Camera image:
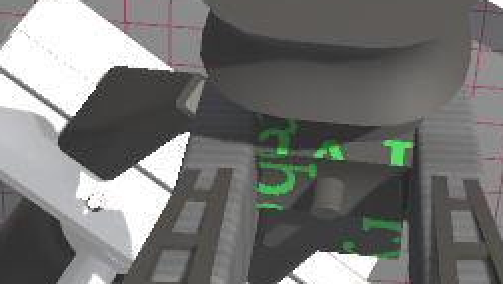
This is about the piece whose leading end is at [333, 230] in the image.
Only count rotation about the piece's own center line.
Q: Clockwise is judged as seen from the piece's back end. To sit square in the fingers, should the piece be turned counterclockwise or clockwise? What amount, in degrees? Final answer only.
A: counterclockwise, 5°

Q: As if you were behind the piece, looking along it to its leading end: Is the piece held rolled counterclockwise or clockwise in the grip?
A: clockwise

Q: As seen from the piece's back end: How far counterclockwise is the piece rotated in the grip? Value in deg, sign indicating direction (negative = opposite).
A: -5
